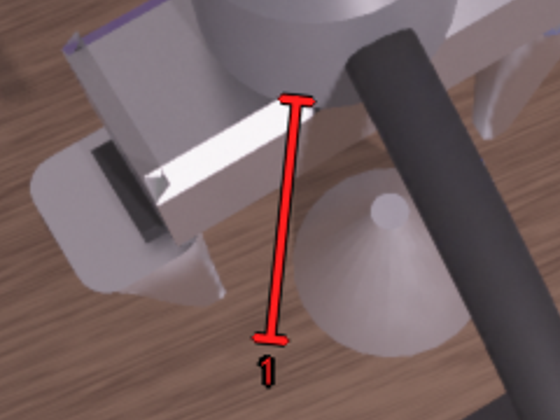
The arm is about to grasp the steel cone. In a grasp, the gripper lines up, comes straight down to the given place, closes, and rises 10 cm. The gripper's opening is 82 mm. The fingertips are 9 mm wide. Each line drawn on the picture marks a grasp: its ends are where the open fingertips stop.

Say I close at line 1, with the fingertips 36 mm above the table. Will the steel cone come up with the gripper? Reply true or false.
false
